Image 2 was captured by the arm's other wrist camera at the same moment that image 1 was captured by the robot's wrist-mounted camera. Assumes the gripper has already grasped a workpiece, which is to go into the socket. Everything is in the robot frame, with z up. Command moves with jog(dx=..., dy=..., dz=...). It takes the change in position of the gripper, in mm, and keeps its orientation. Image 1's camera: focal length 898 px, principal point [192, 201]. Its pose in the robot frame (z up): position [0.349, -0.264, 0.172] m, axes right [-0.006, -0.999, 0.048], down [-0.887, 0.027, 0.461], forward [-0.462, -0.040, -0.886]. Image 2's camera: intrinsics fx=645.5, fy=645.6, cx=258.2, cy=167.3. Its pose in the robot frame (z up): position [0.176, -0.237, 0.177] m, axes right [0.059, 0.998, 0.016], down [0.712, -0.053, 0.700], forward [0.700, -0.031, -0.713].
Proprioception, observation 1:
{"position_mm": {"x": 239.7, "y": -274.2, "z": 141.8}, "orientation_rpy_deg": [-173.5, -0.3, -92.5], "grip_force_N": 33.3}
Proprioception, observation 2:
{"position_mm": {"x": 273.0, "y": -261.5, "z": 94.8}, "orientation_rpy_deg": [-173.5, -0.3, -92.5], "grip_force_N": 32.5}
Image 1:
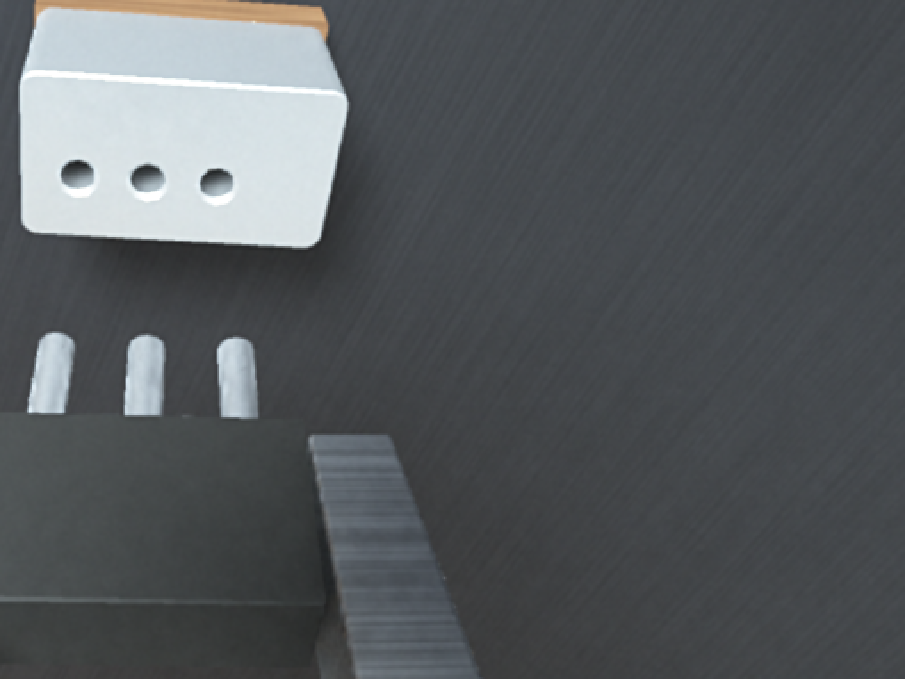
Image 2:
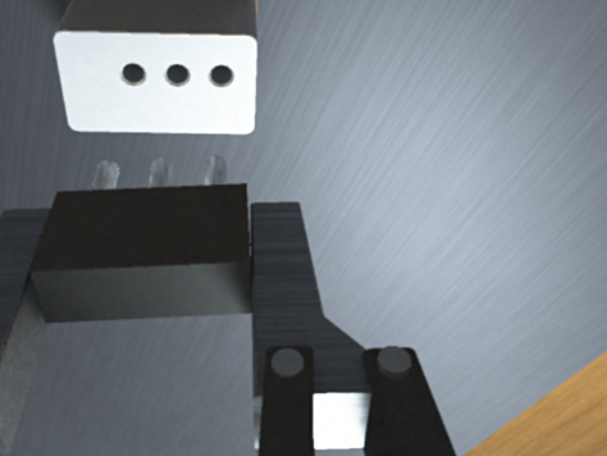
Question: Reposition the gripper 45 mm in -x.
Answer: jog(dx=-45.0, dy=0.0, dz=0.0)
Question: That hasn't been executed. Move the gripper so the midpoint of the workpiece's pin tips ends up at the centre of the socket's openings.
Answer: jog(dx=4.8, dy=-0.5, dz=-40.6)
